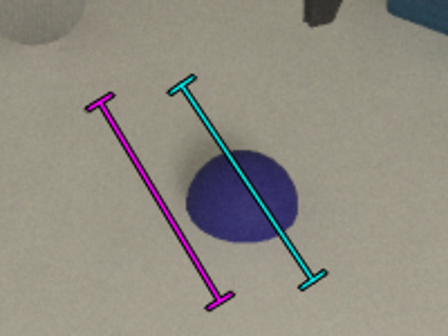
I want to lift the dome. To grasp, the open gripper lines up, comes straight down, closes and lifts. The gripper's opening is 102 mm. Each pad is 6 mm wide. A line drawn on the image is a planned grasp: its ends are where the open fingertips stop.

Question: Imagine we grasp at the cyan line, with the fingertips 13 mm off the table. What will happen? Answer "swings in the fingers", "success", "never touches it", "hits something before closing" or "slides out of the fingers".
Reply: slides out of the fingers
